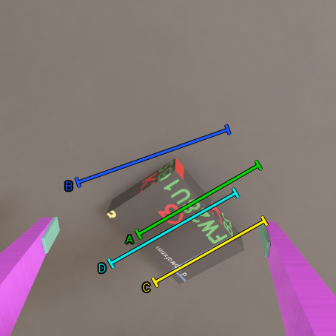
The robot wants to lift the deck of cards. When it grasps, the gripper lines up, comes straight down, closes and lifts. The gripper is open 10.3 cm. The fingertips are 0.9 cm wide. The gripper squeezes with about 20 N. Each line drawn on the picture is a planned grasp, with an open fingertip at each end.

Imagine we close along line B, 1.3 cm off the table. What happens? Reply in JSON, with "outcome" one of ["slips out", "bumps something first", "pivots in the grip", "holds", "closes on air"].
{"outcome": "closes on air"}
